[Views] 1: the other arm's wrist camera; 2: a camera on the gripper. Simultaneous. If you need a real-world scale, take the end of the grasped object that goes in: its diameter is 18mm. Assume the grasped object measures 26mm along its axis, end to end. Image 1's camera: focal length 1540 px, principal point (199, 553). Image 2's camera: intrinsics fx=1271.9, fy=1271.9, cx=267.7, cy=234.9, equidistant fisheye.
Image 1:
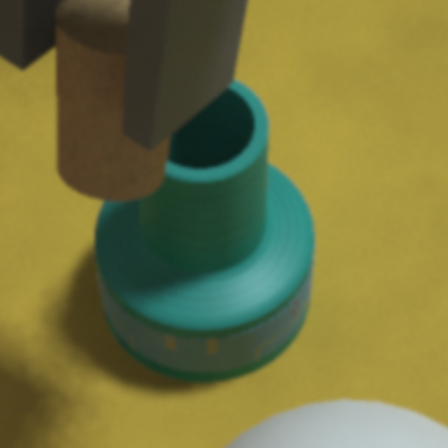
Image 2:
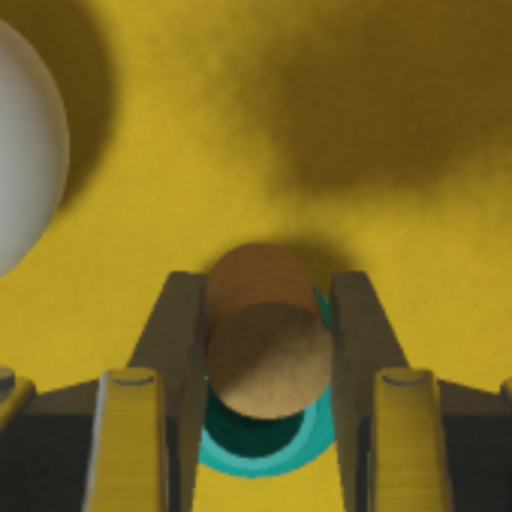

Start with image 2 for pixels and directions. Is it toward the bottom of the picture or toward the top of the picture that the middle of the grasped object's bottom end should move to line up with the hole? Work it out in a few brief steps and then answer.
Leading end at (257, 290), hole at (252, 407)
Gap along the axis ≈ 9.6 mm
Pushed straight in, it lands at (257, 285)
Its miss has a component of 122.3 px toward the top of the picture
Scale that way ≈ 5.77 px/mm
Offset = 122.3 / 5.77 = 21.2 mm
Final answer: Down

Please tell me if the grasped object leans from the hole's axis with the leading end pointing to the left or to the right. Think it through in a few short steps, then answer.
Leading end at (257, 290)
20 mm back along its center line: (267, 344)
If it were straight, that would be at (256, 304)
The difference has a component of 11.3 px to the right
At about 6.75 px/mm, that's 11.3 / 6.75 = 1.7 mm
Its rear end leans asin(1.7 / 20) = 5° that way, so its leading end points to the left
Final answer: Left

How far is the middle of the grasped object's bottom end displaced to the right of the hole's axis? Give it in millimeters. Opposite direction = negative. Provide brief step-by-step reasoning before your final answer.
Leading end at (257, 290), hole at (252, 407)
Gap along the axis ≈ 9.6 mm
Pushed straight in, it lands at (257, 285)
Its miss has a component of 5.2 px to the right
Scale that way ≈ 5.83 px/mm
Offset = 5.2 / 5.83 = 0.9 mm
Final answer: 0.9

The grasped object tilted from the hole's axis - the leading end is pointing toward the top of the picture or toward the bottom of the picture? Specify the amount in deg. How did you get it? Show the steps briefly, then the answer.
Leading end at (257, 290)
20 mm back along its center line: (267, 344)
If it were straight, that would be at (256, 304)
The difference has a component of 41.1 px toward the bottom of the picture
At about 6.7 px/mm, that's 41.1 / 6.7 = 6.1 mm
Its rear end leans asin(6.1 / 20) = 18° that way, so its leading end points toward the top of the picture
Final answer: Up, 18°
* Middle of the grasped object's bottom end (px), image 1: (110, 168)
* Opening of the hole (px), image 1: (200, 124)
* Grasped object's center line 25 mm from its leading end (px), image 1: (121, 22)
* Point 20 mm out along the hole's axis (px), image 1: (197, 39)
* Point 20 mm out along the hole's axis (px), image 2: (251, 431)
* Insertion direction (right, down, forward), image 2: [0.00, -0.06, 1.00]
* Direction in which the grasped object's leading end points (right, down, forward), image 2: [-0.08, -0.36, 0.93]
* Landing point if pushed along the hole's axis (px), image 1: (115, 205)

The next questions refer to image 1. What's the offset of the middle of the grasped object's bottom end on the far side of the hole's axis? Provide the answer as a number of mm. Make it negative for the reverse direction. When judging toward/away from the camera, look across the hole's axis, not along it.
-15.1
